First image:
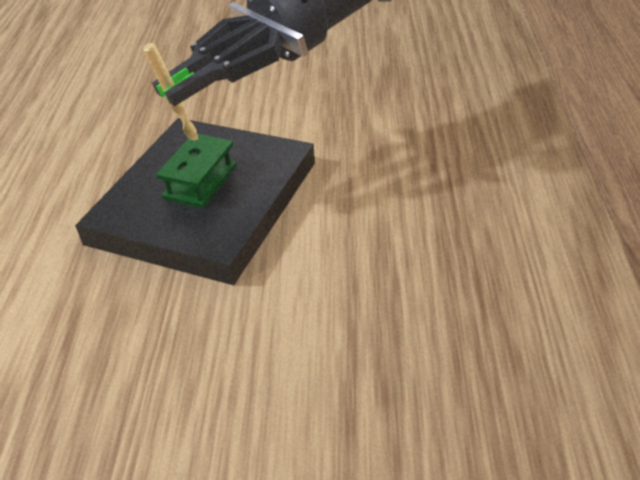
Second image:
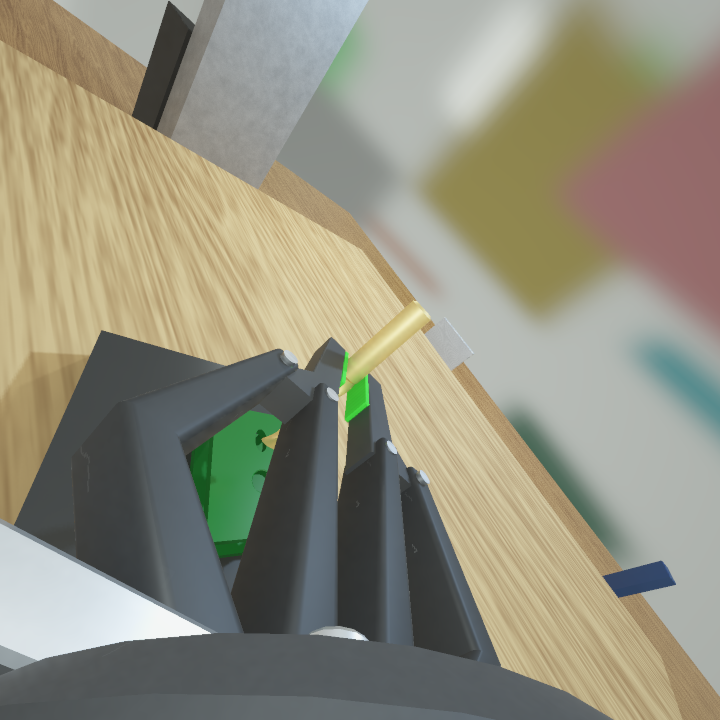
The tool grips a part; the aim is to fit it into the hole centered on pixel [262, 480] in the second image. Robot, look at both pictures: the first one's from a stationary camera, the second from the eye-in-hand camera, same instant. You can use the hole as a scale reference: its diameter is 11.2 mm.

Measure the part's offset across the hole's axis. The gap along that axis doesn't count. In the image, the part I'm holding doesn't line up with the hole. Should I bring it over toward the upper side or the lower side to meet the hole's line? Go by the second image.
lower

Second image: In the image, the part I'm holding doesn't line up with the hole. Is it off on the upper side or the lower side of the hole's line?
upper

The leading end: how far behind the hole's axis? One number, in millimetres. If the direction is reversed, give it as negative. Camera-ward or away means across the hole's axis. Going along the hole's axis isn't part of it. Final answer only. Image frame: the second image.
0

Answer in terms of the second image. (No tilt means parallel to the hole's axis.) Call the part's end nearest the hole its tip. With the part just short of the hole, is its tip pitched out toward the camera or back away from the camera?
Out toward the camera

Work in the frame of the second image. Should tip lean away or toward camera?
away
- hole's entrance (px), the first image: [194, 151]
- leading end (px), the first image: [193, 138]
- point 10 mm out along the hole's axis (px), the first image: [192, 142]
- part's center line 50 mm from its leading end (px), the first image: [170, 91]
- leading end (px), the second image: [270, 443]
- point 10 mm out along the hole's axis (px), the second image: [273, 472]
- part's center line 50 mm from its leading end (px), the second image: [344, 378]
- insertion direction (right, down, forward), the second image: [-0.66, 0.60, 0.45]
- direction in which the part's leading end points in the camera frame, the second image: [-0.72, 0.64, 0.26]
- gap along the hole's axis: 22 mm
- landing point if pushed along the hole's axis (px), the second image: [248, 464]
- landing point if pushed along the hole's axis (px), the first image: [197, 158]

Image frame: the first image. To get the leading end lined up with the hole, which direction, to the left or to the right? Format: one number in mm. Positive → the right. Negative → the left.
-1
